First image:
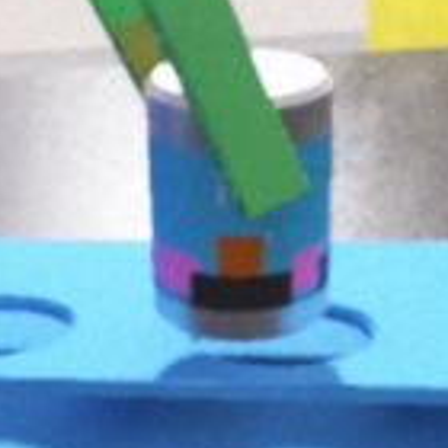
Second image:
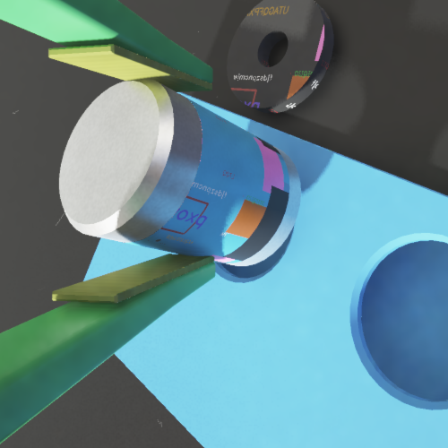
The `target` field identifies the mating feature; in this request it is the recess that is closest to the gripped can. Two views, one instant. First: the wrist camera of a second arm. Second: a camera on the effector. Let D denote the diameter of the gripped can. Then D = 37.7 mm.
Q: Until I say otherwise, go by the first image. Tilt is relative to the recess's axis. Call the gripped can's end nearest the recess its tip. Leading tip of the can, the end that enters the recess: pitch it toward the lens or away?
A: Toward the lens
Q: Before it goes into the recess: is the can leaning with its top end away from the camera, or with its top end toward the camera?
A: toward
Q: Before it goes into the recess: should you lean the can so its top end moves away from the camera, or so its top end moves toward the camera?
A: away
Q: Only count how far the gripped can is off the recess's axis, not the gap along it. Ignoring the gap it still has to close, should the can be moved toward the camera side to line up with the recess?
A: No
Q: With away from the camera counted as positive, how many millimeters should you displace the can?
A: 5 mm
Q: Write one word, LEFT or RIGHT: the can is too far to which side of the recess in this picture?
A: LEFT
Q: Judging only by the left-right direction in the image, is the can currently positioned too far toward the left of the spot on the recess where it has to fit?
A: Yes
